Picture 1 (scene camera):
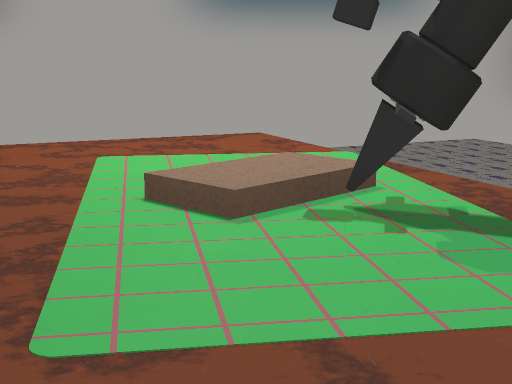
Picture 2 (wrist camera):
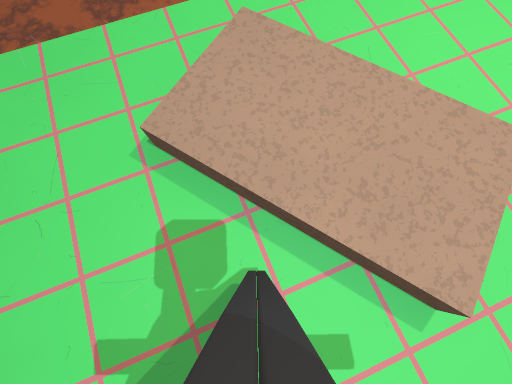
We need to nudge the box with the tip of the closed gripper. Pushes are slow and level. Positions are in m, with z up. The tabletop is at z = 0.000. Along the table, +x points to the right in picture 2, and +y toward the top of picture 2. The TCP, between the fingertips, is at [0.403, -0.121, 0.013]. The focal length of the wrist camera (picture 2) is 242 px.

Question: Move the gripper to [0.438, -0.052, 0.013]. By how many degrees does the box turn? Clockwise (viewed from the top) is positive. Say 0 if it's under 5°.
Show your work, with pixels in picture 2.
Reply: The push goes from [256, 275] to [320, 145].
In picture 2, it goes mostly up.
The center of mass is at [327, 139].
The push's line passes through the center of mass.
Pushing up, through the center of mass, slides it with almost no turn.
Answer: 0
